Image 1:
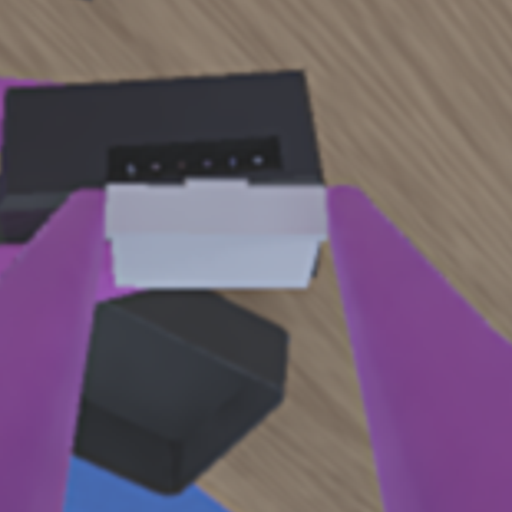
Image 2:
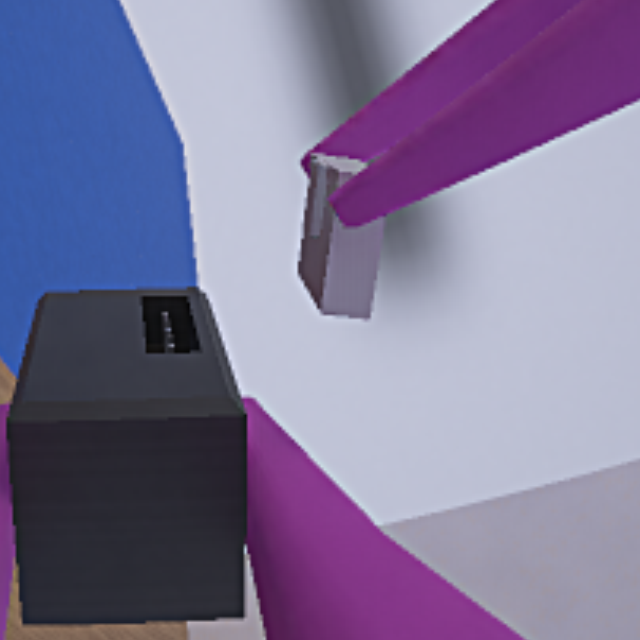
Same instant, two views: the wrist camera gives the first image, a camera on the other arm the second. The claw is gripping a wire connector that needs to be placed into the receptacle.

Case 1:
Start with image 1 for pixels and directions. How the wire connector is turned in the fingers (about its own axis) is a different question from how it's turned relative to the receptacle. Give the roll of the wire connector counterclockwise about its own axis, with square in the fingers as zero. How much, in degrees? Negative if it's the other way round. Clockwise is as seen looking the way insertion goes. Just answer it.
-0.2
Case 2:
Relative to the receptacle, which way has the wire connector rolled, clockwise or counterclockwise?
Clockwise
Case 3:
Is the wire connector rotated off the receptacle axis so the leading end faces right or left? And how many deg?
2.8° left
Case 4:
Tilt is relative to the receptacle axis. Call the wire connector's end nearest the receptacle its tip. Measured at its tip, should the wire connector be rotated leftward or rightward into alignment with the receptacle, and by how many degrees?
Rightward, 2.8°
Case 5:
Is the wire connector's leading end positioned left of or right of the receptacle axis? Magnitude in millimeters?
2 mm right
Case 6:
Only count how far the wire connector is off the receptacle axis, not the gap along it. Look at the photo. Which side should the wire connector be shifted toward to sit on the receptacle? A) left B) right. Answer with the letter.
A
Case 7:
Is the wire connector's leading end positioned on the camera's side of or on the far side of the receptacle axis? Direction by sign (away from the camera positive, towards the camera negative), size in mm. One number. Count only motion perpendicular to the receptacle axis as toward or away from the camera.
-23
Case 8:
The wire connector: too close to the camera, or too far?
Too close
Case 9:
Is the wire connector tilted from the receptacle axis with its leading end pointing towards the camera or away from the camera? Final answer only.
Away
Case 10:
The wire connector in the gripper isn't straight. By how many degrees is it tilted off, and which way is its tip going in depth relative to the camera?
8.2°, tip away from the camera
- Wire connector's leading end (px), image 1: (211,267)
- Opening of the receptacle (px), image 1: (194,158)
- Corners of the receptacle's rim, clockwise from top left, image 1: (106,146), (278,135), (283,169), (107,180)
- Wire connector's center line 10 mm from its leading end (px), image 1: (214,238)
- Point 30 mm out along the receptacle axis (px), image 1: (189,29)
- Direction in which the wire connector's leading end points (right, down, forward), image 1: [-0.06, 0.60, 0.80]
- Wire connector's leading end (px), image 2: (330,295)
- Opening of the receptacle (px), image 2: (168,322)
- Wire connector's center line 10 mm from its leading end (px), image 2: (340,226)
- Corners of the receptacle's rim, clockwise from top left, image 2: (140,296), (187,295), (202,352), (146,354)
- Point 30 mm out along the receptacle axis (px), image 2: (164,107)
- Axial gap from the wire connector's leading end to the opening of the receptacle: 3 mm
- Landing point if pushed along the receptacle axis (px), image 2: (330,313)
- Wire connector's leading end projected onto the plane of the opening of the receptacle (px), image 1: (211,277)
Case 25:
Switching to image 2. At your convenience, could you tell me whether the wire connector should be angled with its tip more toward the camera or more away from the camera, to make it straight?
Away
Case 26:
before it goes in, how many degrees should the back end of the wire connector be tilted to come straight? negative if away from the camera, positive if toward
+3.5°
